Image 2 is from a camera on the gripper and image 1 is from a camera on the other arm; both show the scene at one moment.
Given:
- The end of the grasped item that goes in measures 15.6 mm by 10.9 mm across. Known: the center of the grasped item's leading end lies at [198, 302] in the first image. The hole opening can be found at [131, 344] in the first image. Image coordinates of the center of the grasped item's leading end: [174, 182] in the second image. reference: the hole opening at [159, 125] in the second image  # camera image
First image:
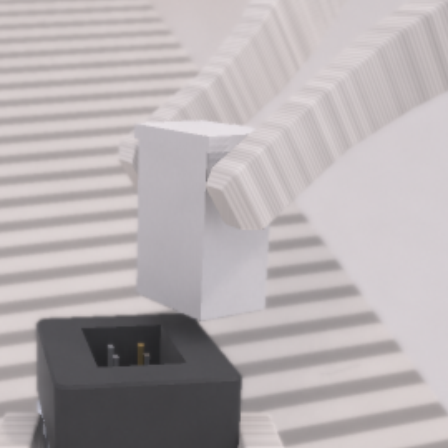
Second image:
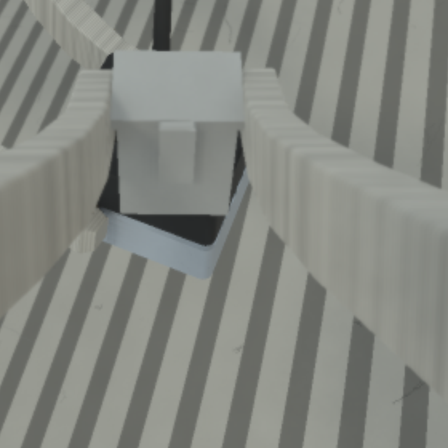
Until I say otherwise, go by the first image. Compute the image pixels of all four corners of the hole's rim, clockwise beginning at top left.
[81, 328], [160, 325], [187, 363], [97, 367]

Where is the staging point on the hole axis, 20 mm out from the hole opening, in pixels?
[133, 194]

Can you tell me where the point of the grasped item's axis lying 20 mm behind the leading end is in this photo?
[204, 158]

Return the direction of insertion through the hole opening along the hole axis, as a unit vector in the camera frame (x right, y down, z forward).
[-0.02, 0.96, 0.29]

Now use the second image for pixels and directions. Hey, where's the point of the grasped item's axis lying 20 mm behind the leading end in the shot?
[176, 103]

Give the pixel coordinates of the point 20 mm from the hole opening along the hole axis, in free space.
[160, 46]

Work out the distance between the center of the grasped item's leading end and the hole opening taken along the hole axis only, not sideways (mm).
3.4 mm

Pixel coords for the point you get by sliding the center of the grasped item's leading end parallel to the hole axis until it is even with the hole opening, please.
[173, 194]

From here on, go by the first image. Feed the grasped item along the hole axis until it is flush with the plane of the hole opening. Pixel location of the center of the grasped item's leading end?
[198, 326]

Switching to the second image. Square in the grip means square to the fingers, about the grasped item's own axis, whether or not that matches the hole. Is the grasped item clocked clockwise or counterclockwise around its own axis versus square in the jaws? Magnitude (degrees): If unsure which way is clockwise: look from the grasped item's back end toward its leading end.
0°

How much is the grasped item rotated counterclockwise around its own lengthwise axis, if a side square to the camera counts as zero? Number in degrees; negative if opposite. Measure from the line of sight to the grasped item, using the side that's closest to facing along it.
2

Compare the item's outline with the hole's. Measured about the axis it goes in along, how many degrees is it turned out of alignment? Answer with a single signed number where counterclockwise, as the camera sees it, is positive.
+22 degrees

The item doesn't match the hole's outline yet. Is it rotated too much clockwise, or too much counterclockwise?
It's rotated too much counterclockwise.

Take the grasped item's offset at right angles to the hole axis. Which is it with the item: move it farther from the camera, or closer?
Move it farther from the camera, 12.5 mm.
